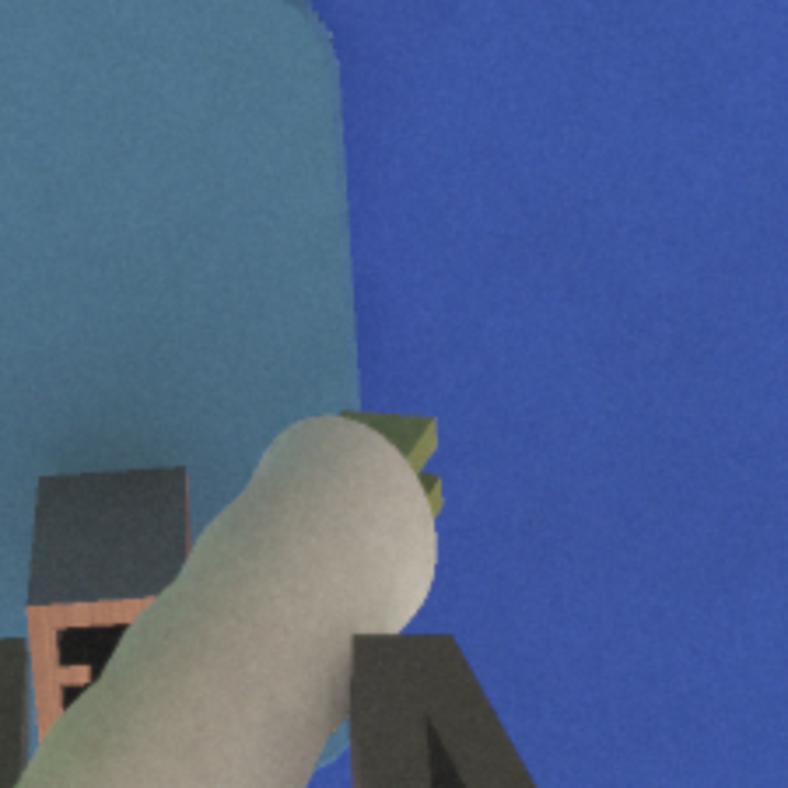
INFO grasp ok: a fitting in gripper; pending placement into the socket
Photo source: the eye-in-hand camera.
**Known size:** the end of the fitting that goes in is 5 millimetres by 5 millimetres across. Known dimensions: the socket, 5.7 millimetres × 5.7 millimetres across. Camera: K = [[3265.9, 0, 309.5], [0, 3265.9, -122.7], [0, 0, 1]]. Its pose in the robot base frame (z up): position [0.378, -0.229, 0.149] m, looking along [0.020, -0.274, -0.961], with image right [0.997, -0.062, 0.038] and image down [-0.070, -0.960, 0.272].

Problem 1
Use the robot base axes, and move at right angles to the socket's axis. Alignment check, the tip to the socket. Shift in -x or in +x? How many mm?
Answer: -x, 15.7 mm

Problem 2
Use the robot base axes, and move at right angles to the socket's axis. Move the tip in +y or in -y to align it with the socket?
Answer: -y

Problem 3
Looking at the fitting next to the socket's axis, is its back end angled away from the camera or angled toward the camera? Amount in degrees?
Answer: Away, 1°

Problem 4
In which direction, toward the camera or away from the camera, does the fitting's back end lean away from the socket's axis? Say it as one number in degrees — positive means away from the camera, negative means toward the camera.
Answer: +1

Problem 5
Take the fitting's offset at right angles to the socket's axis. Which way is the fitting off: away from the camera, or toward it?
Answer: toward

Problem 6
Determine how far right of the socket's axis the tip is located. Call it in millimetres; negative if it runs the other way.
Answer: +15.3

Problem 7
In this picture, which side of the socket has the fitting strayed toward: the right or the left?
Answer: It has strayed toward the right.

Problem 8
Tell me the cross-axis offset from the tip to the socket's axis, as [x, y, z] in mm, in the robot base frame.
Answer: [-15.7, -13.4, 0.0]

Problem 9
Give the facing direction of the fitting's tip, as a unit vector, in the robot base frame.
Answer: [0.37, 0.01, -0.93]

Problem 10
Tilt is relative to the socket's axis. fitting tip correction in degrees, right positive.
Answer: -22
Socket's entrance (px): (112, 672)
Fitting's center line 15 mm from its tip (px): (295, 597)
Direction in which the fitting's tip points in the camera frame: [0.34, -0.29, 0.90]
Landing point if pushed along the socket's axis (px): (389, 423)
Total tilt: 22°
